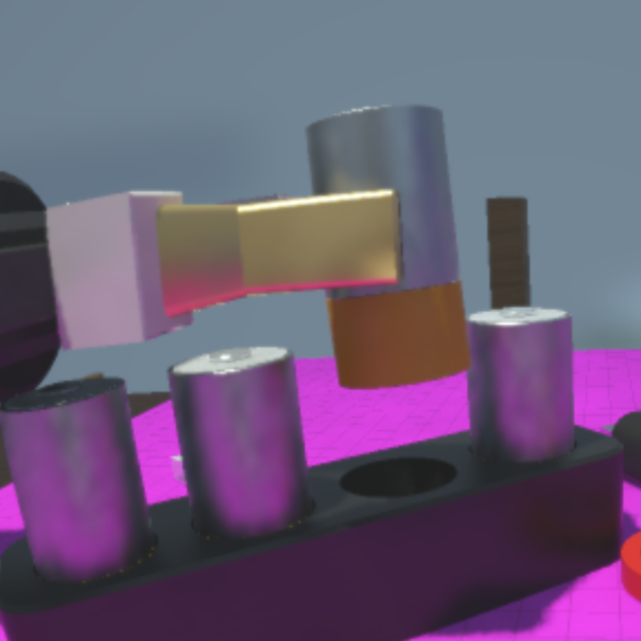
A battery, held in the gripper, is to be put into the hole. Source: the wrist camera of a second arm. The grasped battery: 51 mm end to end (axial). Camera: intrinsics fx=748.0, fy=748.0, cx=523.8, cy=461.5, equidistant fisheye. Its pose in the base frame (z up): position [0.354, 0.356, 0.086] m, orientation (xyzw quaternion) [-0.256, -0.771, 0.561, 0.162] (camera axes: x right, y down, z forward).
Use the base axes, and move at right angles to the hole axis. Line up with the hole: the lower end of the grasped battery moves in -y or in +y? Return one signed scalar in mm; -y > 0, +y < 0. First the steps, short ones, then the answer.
Move right ≈ -3.3 mm, along [-0.91, 0.42, 0.00]
Move away from the camera ≈ 18.9 mm, along [-0.42, -0.91, 0.00]
y: -3.3 × 0.42 + 18.9 × -0.91 = -18.6 mm
Answer: +18.6

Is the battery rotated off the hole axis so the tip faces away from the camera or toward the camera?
toward

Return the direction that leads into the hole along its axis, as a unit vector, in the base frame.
[0.00, 0.00, -1.00]

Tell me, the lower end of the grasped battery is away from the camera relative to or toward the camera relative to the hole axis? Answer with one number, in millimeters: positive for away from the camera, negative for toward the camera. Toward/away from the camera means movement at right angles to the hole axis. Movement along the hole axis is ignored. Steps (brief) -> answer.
Tip at (405,375), hole at (398,476)
Gap along the axis ≈ 26.9 mm
Pushed straight in, it lands at (416,504)
Its miss has a component of 30.1 px toward the camera
Scale that way ≈ 1.59 px/mm
Offset = 30.1 / 1.59 = 18.9 mm
Answer: -18.9

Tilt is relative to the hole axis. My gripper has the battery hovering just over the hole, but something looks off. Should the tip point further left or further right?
Further left.

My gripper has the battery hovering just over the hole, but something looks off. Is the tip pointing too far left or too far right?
Too far right.

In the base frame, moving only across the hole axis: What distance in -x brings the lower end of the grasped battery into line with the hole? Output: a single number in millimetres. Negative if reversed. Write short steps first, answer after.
Move right ≈ -3.3 mm, along [-0.91, 0.42, 0.00]
Move away from the camera ≈ 18.9 mm, along [-0.42, -0.91, 0.00]
x: -3.3 × -0.91 + 18.9 × -0.42 = -4.9 mm
Answer: +4.9
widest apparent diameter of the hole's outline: 118 px
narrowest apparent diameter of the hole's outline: 39 px
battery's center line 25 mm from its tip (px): (388,247)
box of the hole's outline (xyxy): [339, 457, 456, 497]
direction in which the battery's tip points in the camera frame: [0.10, 0.95, 0.29]
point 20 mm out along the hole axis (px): (390,390)
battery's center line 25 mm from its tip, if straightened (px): (396,246)
